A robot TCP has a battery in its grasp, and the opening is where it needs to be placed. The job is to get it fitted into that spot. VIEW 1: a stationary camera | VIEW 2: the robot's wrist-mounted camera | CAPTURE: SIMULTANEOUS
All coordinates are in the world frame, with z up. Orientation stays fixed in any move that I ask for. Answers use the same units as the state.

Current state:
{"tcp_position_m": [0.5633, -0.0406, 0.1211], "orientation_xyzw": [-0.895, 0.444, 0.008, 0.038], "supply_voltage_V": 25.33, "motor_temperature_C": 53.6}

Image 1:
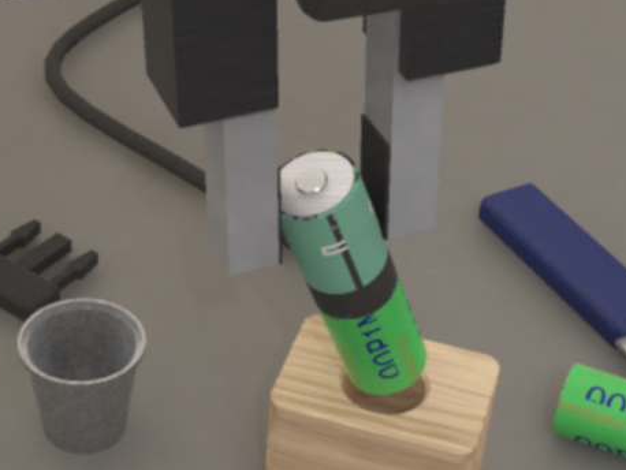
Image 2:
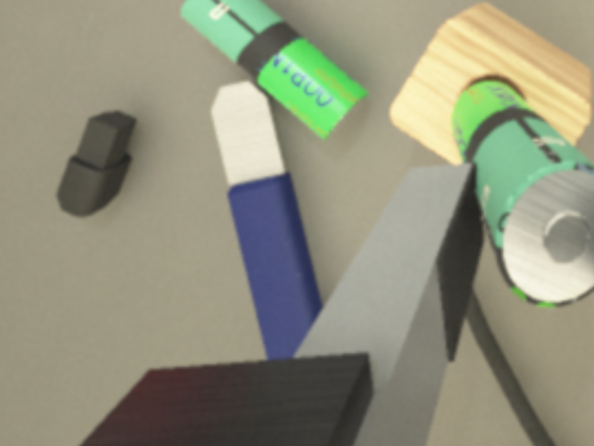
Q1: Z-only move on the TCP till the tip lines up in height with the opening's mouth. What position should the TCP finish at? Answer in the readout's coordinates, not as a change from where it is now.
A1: [0.5633, -0.0406, 0.1128]
